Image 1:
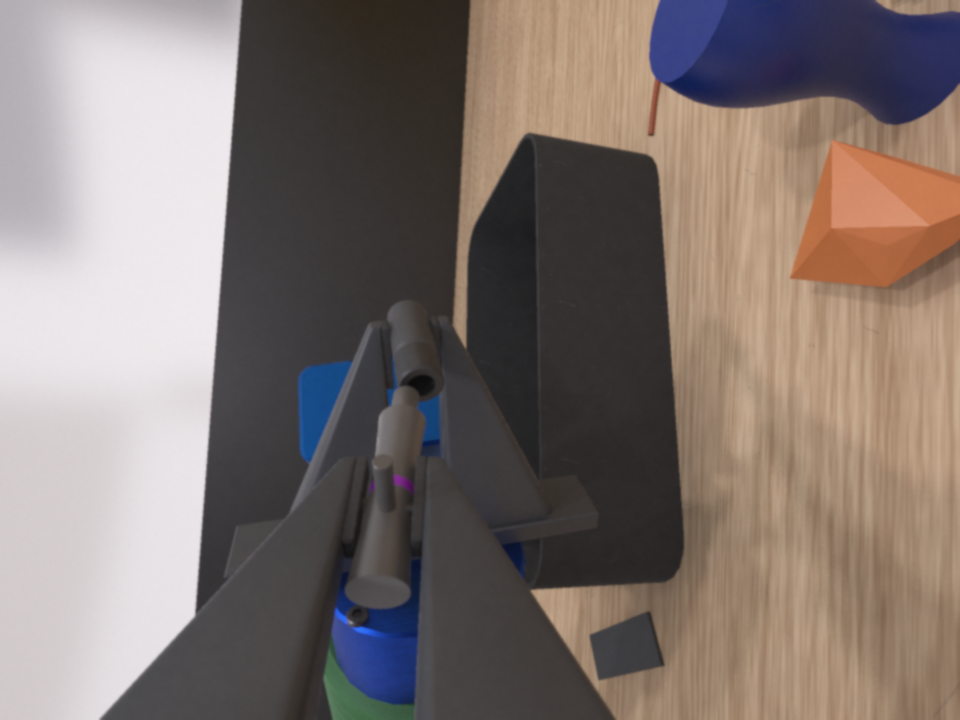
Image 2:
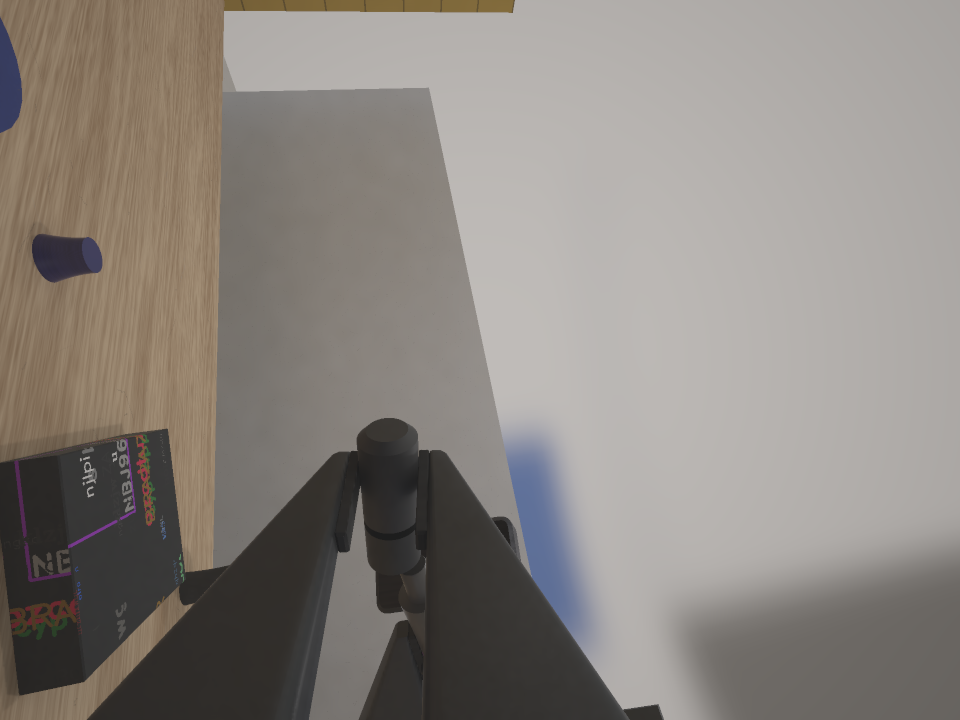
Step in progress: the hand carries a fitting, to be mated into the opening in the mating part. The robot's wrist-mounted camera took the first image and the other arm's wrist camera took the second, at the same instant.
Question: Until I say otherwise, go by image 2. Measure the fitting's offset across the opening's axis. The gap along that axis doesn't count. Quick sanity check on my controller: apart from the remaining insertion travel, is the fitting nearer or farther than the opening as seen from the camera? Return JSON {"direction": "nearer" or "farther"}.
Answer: {"direction": "nearer"}
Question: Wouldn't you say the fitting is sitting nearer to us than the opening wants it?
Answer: Yes
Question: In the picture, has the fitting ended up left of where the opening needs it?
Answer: No
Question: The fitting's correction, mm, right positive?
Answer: -2.8 mm
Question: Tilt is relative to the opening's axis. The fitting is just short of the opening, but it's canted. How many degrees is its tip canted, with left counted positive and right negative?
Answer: +12°
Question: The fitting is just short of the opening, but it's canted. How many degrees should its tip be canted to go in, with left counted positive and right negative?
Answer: -12°
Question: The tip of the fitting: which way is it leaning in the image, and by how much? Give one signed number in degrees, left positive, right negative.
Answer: 12°
